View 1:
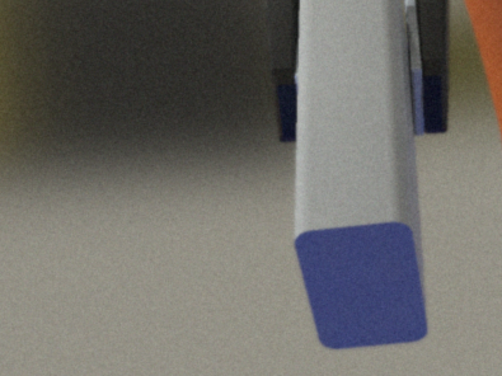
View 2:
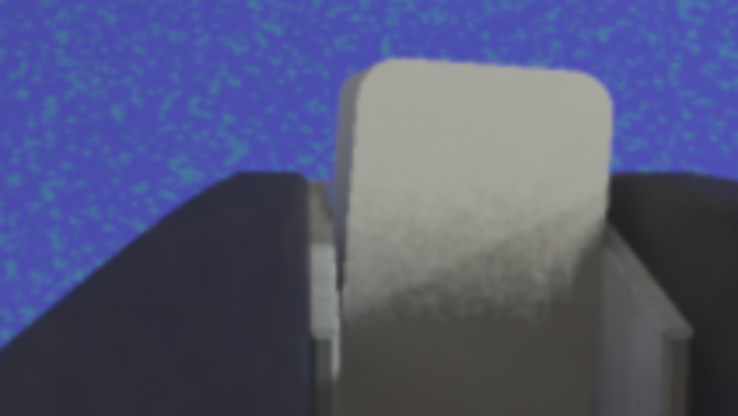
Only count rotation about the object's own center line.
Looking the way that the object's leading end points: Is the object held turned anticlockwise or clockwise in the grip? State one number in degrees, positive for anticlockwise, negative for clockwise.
-4
